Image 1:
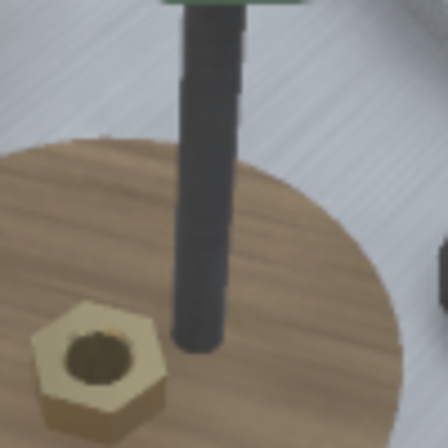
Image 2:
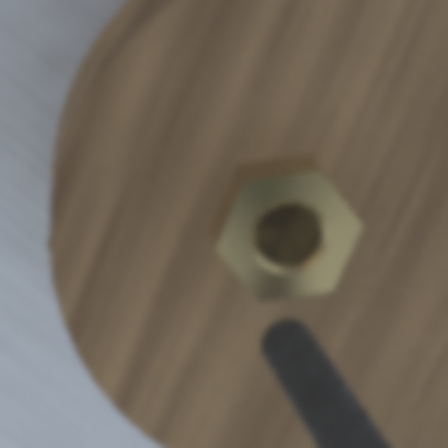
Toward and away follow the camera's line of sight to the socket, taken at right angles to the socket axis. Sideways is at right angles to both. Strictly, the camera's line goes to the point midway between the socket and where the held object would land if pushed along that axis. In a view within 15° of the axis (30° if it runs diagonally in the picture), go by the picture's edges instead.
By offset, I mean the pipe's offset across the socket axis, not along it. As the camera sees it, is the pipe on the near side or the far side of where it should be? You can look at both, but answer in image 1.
the far side

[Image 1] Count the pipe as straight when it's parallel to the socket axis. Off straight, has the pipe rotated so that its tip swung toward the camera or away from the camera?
Toward the camera

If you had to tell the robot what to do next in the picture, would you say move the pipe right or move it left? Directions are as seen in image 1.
I'd say move it left.

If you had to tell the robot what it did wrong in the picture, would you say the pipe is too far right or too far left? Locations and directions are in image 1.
I'd say it's too far right.

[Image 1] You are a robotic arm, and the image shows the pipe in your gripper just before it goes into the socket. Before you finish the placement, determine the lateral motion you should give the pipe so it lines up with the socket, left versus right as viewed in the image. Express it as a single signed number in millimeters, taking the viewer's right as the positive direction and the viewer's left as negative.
-13.4 mm
